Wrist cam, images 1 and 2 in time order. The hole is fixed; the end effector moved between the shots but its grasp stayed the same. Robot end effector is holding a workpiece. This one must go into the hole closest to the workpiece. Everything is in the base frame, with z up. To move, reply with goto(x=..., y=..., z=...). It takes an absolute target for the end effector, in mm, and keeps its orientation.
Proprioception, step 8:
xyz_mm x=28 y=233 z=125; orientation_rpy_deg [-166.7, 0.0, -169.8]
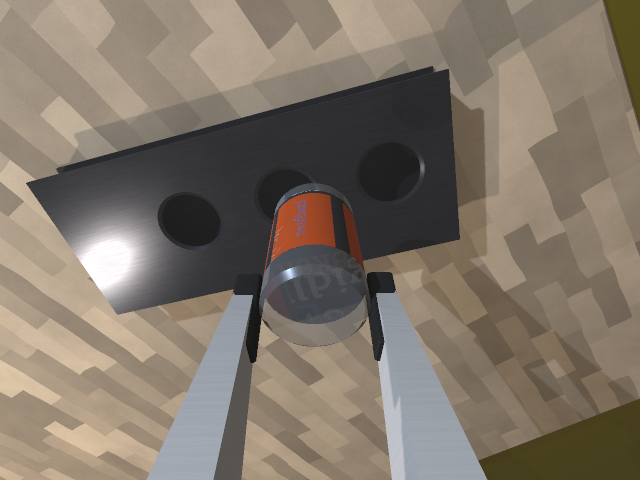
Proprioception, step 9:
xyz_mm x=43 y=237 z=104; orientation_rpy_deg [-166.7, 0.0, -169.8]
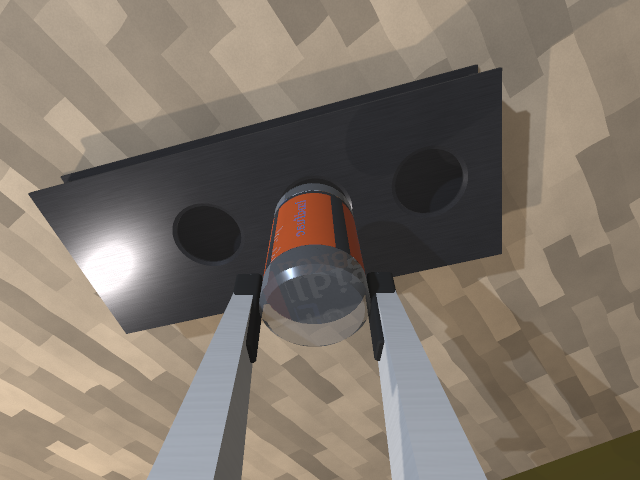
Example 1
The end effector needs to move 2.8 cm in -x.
goto(x=15, y=237, z=104)

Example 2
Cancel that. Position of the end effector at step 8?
x=28 y=233 z=125

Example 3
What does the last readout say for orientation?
[-166.7, 0.0, -169.8]
